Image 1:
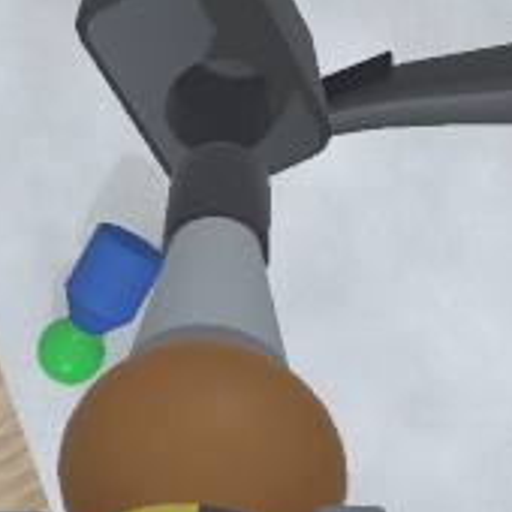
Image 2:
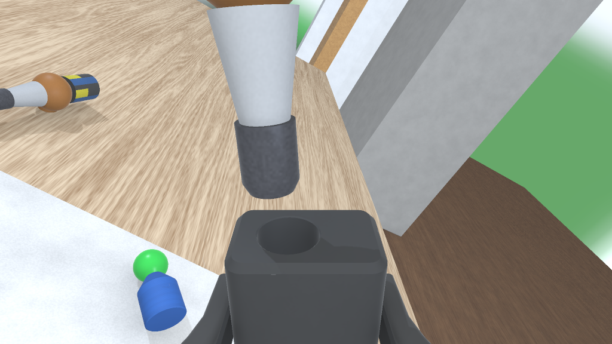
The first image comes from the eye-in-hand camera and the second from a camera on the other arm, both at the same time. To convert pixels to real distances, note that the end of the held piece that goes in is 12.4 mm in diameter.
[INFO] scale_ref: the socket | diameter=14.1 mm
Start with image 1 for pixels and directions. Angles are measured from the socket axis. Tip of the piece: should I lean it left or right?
Left.

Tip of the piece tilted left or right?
Right

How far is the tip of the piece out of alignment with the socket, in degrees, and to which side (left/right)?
3 degrees, right

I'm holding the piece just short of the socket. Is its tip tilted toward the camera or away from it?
Toward the camera.

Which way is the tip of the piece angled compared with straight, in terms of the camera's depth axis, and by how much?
Toward the camera, 5°

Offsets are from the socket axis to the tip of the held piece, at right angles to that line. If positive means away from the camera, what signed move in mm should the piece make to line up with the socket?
-3.9 mm

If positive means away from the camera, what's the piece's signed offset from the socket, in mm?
+3.9 mm
